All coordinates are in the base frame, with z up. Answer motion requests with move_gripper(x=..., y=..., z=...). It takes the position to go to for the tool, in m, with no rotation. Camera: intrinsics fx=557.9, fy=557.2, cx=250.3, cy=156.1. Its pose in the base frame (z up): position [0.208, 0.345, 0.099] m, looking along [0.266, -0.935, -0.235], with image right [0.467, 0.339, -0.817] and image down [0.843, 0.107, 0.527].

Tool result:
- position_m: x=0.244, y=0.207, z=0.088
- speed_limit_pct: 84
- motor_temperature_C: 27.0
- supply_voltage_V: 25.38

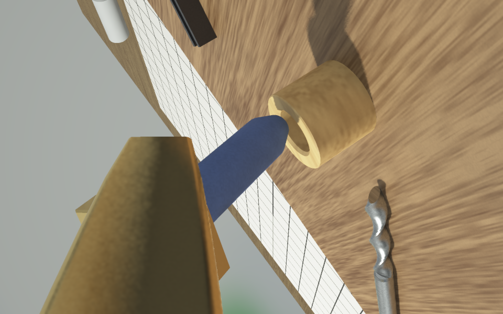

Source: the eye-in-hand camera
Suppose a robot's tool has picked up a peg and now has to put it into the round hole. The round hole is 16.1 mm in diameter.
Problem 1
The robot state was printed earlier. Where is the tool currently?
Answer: x=0.244, y=0.207, z=0.088

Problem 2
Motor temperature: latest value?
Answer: 27.0 C
